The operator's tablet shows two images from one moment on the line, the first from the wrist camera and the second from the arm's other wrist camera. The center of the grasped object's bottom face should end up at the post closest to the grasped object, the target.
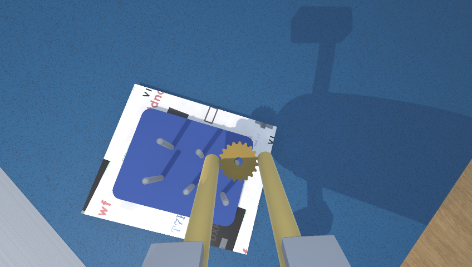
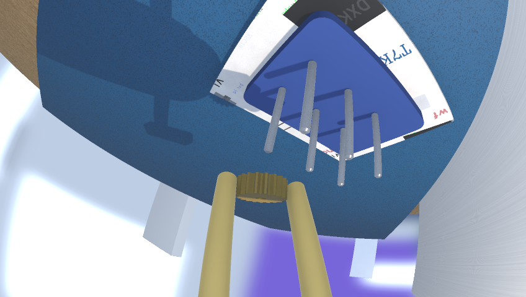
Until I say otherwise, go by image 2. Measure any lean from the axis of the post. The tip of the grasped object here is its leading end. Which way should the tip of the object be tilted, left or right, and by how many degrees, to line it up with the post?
Right, 9 degrees
